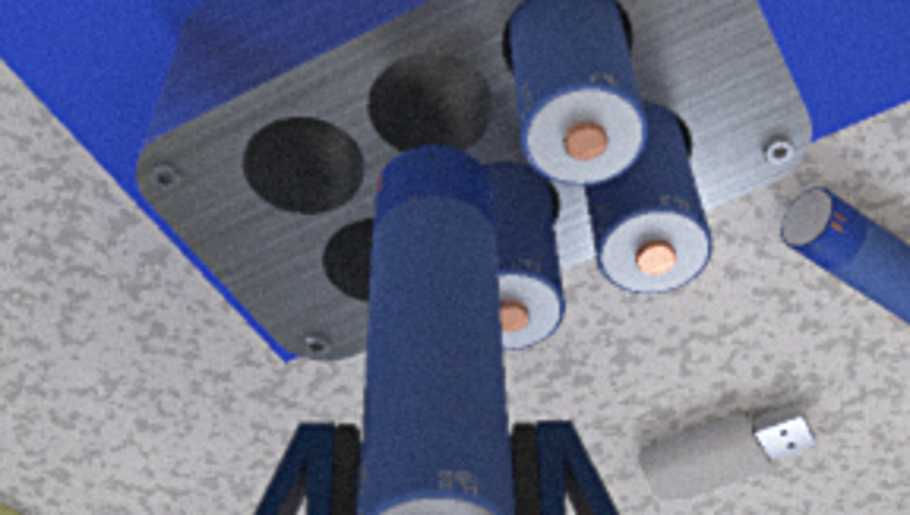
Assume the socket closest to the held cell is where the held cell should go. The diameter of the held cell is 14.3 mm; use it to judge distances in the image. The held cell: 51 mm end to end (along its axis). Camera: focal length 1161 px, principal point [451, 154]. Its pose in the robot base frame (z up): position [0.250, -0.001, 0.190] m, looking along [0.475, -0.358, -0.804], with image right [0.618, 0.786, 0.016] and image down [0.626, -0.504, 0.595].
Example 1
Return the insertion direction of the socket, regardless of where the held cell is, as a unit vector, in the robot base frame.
[0.00, 0.00, -1.00]
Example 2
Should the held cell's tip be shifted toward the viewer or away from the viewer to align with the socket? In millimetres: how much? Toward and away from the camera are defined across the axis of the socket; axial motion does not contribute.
2.0 mm toward
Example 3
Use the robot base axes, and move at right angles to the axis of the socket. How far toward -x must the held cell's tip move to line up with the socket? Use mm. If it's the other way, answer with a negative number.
+1.8
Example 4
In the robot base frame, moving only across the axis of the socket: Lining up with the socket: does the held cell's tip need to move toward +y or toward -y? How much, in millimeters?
1.0 mm +y
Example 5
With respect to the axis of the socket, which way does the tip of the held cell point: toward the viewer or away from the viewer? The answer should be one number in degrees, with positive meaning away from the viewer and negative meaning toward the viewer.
-0.3
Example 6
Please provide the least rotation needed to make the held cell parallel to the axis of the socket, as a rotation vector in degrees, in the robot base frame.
[0, 0, 0]
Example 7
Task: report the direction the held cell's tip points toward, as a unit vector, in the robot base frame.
[0.00, 0.00, -1.00]
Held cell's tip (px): [433, 190]
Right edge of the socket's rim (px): [494, 106]
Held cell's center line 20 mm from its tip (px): [434, 305]
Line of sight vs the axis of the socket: 34.1°
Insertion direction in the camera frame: [-0.02, -0.59, 0.80]
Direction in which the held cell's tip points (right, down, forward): [-0.02, -0.60, 0.80]
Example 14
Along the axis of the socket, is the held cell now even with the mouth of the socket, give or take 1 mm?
No
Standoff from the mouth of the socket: 15.3 mm
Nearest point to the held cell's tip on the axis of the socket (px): [430, 177]
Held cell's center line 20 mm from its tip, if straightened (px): [434, 304]
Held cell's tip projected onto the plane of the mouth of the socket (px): [433, 119]
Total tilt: 0.3°
